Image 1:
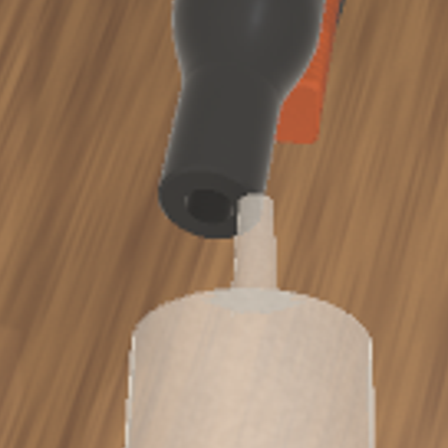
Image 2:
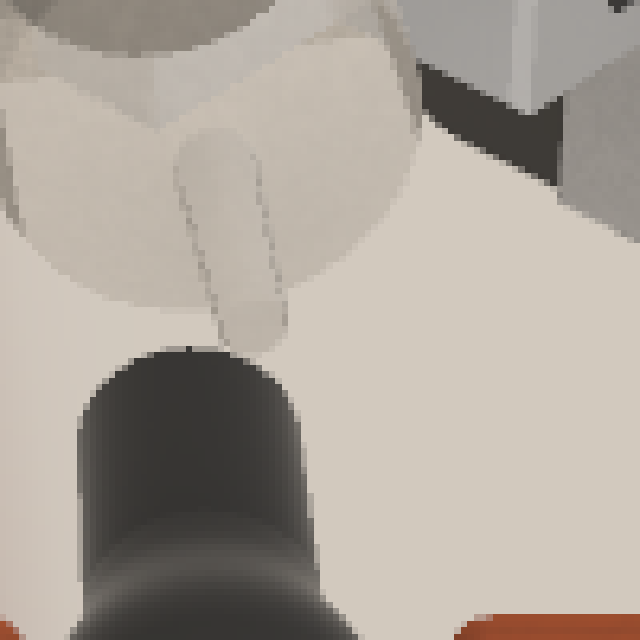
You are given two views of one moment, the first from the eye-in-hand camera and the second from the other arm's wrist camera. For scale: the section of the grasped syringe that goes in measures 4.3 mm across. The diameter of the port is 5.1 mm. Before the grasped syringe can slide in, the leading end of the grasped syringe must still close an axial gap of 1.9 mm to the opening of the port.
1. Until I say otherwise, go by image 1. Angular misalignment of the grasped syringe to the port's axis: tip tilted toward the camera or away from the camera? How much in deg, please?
toward, 4°
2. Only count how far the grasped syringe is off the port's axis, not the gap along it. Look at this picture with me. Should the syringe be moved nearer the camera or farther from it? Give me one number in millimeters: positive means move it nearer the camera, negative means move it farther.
-4 mm
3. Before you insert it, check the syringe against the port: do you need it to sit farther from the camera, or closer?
Farther
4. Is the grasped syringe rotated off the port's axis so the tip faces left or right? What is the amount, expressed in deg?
left, 7°
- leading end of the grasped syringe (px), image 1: [256, 204]
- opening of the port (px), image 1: [208, 206]
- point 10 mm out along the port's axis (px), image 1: [192, 286]
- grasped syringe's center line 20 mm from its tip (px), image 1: [250, 388]
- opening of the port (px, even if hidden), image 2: [188, 440]
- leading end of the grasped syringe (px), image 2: [254, 325]
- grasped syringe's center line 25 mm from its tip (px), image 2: [184, 37]
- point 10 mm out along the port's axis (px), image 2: [179, 333]
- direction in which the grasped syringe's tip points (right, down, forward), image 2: [0.14, 0.72, -0.68]
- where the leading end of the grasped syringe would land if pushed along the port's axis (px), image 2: [256, 346]
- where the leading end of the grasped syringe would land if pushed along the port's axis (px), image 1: [258, 190]
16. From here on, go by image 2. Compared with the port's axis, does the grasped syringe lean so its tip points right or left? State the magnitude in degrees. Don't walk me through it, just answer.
right, 5°
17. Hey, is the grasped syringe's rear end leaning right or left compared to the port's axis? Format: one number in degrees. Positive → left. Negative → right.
5
